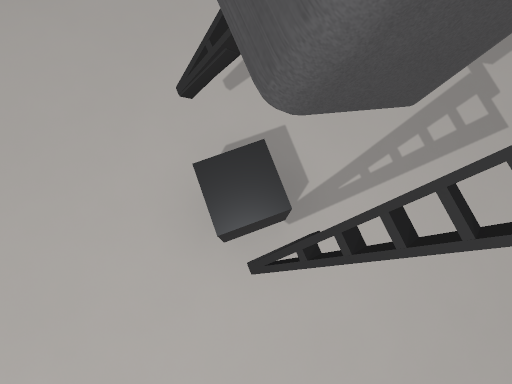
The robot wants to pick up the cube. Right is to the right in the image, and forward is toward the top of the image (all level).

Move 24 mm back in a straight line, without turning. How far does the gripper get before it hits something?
All the way
